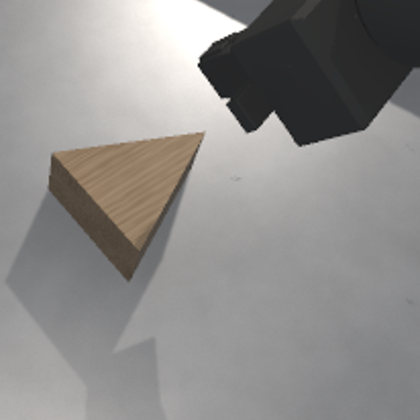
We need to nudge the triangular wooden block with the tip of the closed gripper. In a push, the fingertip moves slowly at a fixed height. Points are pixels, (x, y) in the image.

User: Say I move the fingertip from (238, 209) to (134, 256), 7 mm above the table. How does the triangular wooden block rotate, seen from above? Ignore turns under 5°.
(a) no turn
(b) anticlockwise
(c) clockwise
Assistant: c
